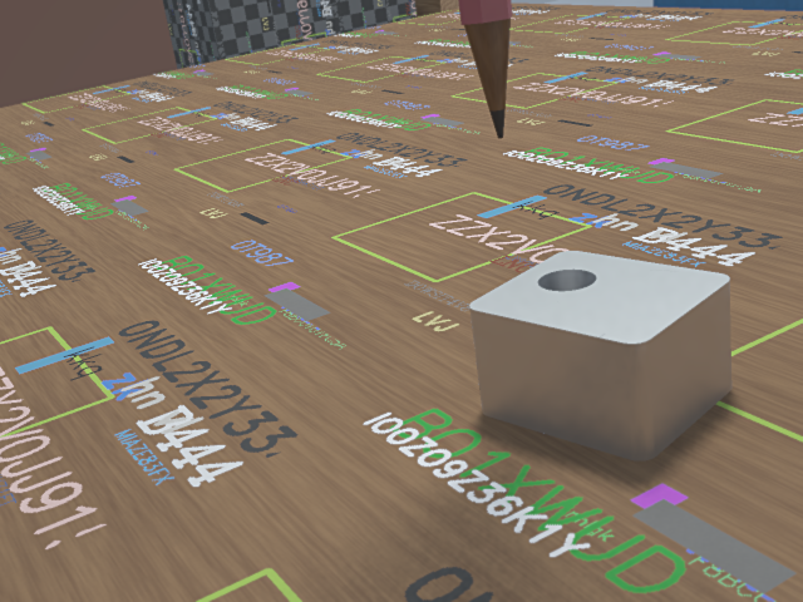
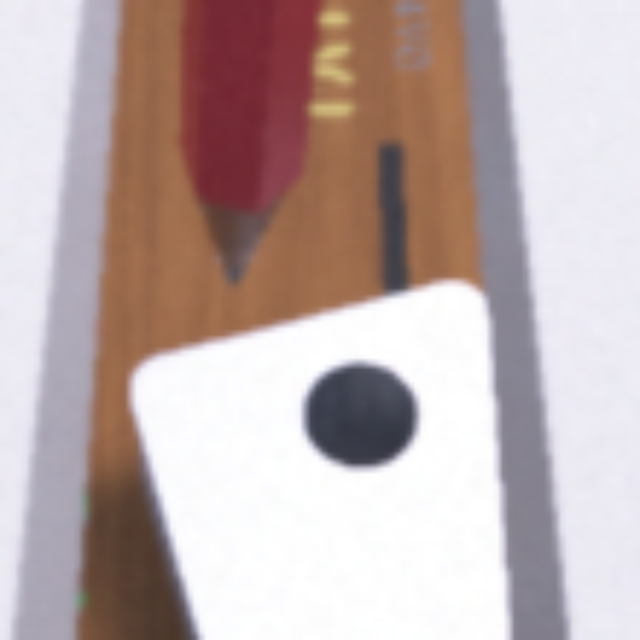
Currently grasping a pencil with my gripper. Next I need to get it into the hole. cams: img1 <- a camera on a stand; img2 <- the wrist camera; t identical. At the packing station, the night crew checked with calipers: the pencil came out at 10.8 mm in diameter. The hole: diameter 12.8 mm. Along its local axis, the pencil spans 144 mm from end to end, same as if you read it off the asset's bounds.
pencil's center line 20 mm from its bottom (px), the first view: (489, 36)
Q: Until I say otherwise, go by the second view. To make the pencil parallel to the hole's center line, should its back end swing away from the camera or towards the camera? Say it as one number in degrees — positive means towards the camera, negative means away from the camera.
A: +4
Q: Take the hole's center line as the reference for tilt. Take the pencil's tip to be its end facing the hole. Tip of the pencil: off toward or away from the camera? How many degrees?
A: Toward, 4°
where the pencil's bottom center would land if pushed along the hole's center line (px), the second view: (233, 406)
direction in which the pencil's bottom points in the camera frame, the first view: [0.14, 0.94, 0.31]
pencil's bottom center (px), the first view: (500, 137)
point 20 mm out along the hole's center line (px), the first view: (559, 192)
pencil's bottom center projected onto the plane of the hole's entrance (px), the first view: (516, 296)
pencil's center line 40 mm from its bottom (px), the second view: (248, 56)
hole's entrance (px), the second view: (361, 415)
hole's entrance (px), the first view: (567, 280)
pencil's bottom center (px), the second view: (233, 280)
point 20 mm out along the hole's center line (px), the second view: (370, 346)
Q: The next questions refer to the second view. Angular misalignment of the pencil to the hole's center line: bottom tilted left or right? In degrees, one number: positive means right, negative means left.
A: -1
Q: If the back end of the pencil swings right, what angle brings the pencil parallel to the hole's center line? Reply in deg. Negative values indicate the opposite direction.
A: -1
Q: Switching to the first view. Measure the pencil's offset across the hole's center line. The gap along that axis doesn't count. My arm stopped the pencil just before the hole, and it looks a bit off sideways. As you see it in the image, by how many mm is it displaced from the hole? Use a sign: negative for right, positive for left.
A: +11.0 mm
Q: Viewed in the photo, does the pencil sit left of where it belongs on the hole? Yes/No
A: Yes
